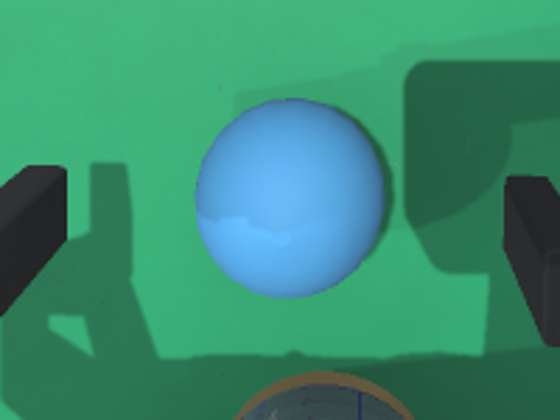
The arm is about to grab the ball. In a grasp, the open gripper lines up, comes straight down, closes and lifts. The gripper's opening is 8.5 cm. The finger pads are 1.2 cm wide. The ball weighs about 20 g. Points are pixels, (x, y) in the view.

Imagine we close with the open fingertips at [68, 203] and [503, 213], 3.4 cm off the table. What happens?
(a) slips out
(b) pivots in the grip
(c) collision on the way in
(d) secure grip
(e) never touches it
a
